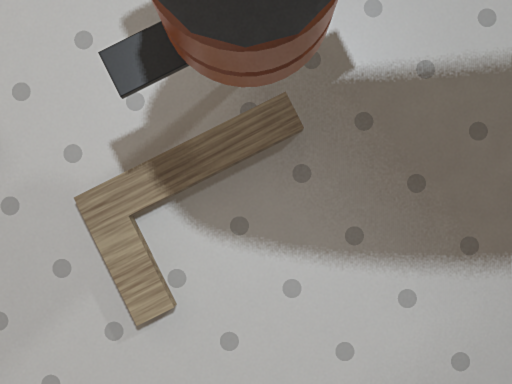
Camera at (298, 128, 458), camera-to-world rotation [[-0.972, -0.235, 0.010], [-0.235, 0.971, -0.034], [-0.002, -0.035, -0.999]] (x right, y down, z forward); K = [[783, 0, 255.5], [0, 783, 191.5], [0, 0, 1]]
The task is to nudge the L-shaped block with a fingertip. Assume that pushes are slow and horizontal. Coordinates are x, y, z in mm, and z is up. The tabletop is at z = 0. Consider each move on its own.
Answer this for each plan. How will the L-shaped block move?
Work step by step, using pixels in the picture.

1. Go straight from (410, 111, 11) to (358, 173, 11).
Center of mass: (173, 195)
Path: (74, 145) to (136, 271)
Looking along the push, its line passes 38 mm right of the center of mass.
Pushing on the right turns it counterclockwise.
Answer: It slides, and turns counterclockwise by about 35° (seen from above).

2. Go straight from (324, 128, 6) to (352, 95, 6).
Center of mass: (173, 195)
Path: (213, 210) to (179, 142)
Looking along the push, its line passes 17 mm right of the center of mass.
Pushing on the right turns it counterclockwise.
Answer: It slides, and turns counterclockwise by about 20° (seen from above).

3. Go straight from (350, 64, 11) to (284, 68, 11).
Center of mass: (173, 195)
Path: (196, 89) to (305, 123)
Looking along the push, its line passes 62 mm left of the center of mass.
Pushing on the left turns it clockwise.
Answer: It slides, and turns clockwise by about 10° (seen from above).

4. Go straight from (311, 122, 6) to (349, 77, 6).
Center of mass: (173, 195)
Path: (237, 205) to (191, 112)
Looking along the push, its line passes 30 mm right of the center of mass.
Pushing on the right turns it counterclockwise.
Answer: It slides, and turns counterclockwise by about 30° (seen from above).

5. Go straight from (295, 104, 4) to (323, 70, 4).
Center of mass: (173, 195)
Path: (271, 180) to (237, 113)
Looking along the push, its line passes 54 mm right of the center of mass.
Pushing on the right turns it counterclockwise.
Answer: It slides, and turns counterclockwise by about 20° (seen from above).

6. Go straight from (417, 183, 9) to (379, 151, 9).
Center of mass: (173, 195)
Path: (32, 264) to (111, 225)
Looking along the push, its line passes 1 mm left of the center of mass.
That leaves almost no lever to turn it.
Answer: It slides along with almost no turn.
